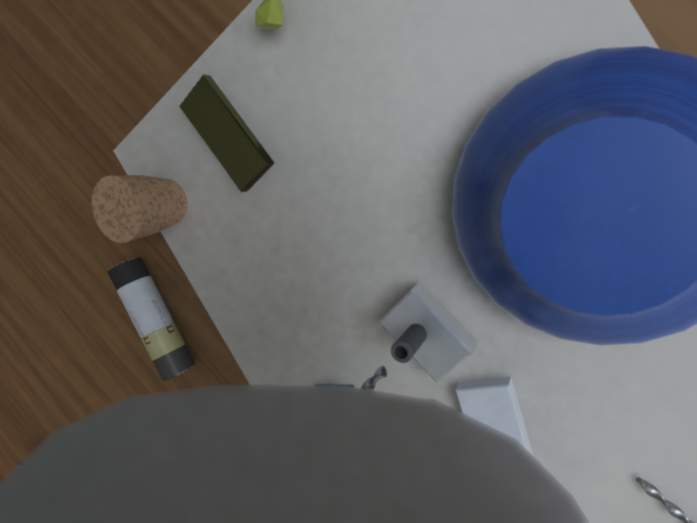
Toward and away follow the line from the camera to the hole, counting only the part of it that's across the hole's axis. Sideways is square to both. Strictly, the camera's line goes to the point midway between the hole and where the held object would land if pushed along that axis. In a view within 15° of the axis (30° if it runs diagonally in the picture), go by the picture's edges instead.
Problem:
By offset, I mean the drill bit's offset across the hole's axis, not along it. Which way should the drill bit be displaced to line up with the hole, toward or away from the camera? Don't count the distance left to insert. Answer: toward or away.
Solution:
toward

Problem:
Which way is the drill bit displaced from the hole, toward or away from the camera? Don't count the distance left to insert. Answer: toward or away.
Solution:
away

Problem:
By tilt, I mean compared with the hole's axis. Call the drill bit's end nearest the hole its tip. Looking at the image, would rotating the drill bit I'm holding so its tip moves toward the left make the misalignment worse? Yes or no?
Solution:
No

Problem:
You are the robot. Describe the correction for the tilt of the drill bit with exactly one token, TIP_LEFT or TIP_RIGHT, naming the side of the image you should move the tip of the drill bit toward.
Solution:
TIP_LEFT
